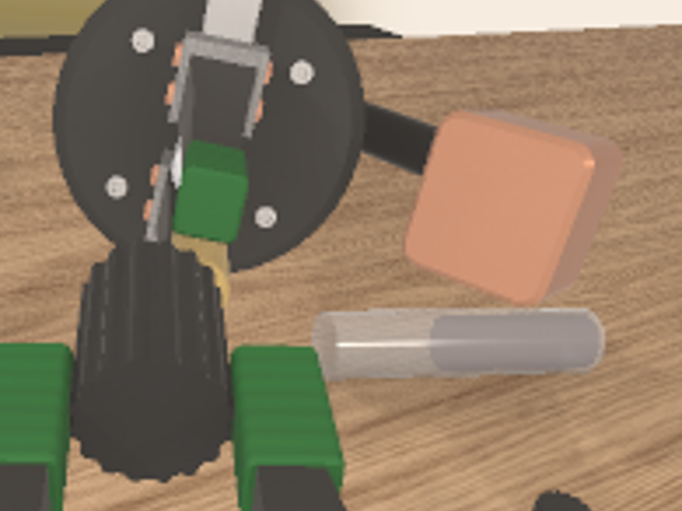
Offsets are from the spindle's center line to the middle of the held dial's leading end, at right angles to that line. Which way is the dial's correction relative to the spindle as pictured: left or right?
Right
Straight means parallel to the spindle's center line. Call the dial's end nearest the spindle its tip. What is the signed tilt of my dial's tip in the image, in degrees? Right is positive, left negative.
-5°
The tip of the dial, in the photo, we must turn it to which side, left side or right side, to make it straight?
right
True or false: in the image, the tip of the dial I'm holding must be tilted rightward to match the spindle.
True
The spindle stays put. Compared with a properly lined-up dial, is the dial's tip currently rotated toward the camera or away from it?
The tip is rotated 12° toward the camera.
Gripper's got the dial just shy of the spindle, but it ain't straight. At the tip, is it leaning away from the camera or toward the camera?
Toward
